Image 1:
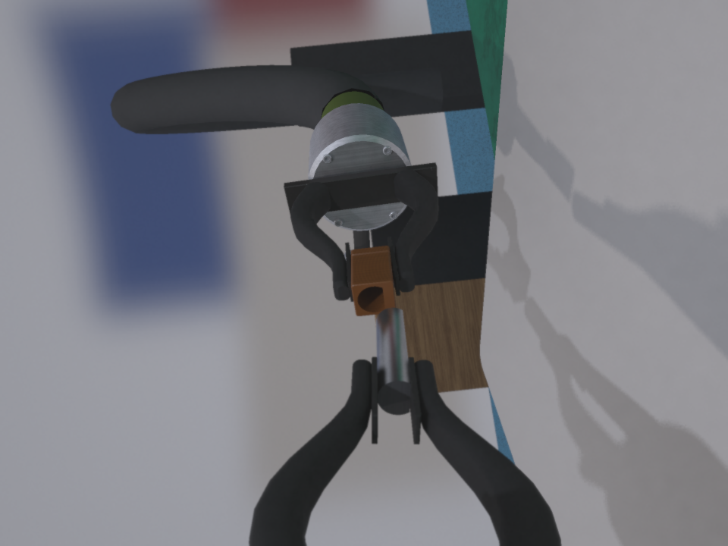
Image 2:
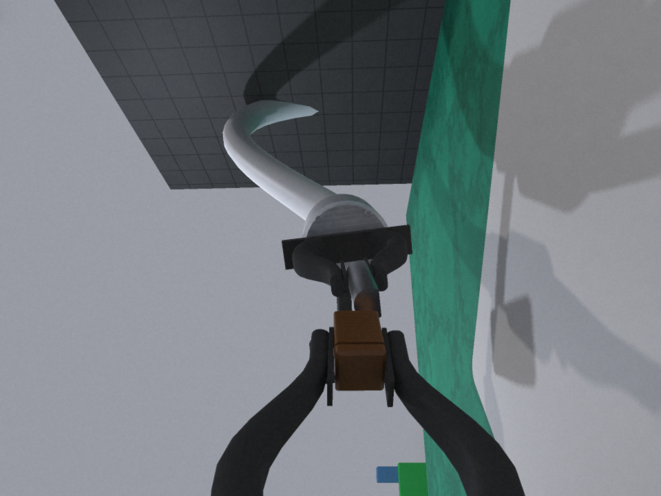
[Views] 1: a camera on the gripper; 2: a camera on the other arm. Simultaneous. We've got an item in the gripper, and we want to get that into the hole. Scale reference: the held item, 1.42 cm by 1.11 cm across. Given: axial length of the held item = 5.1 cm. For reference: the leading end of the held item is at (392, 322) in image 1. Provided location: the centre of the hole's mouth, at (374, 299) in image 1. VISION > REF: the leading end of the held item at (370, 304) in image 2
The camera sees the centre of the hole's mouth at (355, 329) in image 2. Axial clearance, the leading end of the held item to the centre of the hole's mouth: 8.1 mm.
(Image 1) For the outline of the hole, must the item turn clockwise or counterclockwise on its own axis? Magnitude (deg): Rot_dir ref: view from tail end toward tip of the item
counterclockwise, 7 degrees
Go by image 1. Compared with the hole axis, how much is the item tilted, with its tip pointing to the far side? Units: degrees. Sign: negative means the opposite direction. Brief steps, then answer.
Tip at (392, 322)
50 mm back along its center line: (398, 396)
If it were straight, that would be at (402, 419)
The difference has a component of 20.5 px to the near side
At about 1.89 px/mm, that's 20.5 / 1.89 = 10.8 mm
Its tail end leans asin(10.8 / 50) = 12° that way, so its tip points to the far side
Answer: +12
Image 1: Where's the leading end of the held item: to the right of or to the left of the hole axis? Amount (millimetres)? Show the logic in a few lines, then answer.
Tip at (392, 322), hole at (374, 299)
Gap along the axis ≈ 8.1 mm
Pushed straight in, it lands at (391, 309)
Its miss has a component of 16.3 px right
Scale that way ≈ 2.32 px/mm
Offset = 16.3 / 2.32 = 7.0 mm
Answer: right, 7.0 mm
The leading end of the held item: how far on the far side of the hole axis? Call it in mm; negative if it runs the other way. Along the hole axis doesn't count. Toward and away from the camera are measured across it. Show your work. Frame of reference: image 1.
Tip at (392, 322), hole at (374, 299)
Gap along the axis ≈ 8.1 mm
Pushed straight in, it lands at (391, 309)
Its miss has a component of 11.5 px to the far side
Scale that way ≈ 1.77 px/mm
Offset = 11.5 / 1.77 = 6.5 mm
Answer: +6.5
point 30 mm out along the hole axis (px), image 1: (377, 349)
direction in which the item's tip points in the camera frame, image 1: [0.01, -0.41, 0.91]
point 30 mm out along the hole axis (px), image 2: (350, 292)
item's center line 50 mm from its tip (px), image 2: (359, 274)
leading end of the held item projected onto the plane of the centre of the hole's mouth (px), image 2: (372, 314)
